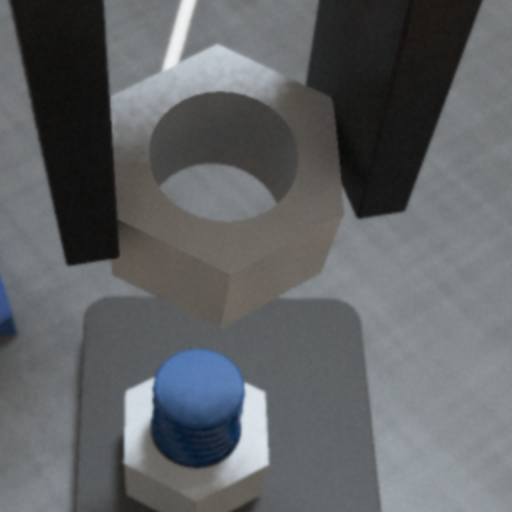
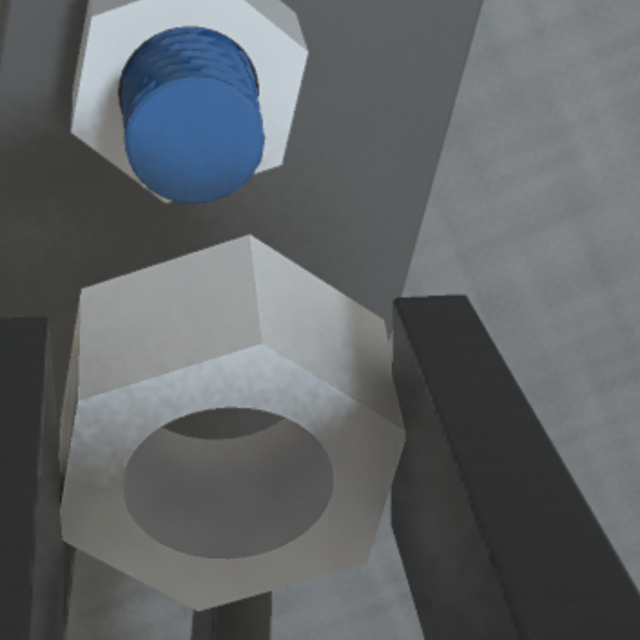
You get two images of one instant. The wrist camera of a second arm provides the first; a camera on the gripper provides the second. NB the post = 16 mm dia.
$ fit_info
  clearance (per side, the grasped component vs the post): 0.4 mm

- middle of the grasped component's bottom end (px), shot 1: [214, 221]
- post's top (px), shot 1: [199, 386]
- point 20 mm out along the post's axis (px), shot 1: [204, 315]
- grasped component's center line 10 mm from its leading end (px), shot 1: [221, 174]
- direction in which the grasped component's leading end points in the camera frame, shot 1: [-0.05, 0.28, 0.96]
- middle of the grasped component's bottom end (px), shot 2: [218, 368]
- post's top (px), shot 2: [195, 143]
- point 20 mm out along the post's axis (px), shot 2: [205, 227]
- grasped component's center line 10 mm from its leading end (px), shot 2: [225, 452]
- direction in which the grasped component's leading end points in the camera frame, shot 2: [-0.02, -0.53, 0.84]
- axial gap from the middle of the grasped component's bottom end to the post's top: 42.6 mm
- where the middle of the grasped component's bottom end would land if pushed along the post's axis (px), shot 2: [193, 158]
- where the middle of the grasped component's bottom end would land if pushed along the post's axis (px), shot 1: [200, 395]
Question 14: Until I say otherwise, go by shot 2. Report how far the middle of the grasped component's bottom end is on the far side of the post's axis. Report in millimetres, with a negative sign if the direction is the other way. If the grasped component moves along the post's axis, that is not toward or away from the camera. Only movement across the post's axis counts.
1.8
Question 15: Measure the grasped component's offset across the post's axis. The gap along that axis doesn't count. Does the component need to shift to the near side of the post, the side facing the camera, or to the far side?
near
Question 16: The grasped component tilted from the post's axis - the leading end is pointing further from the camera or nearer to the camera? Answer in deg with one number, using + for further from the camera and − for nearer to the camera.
-9
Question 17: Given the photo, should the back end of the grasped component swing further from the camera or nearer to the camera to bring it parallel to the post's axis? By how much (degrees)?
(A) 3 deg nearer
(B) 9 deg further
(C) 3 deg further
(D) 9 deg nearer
D
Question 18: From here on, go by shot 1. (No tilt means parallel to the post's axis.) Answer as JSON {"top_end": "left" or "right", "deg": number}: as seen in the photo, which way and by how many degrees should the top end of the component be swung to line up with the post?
{"top_end": "left", "deg": 2}
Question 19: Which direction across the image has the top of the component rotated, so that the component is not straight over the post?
Right
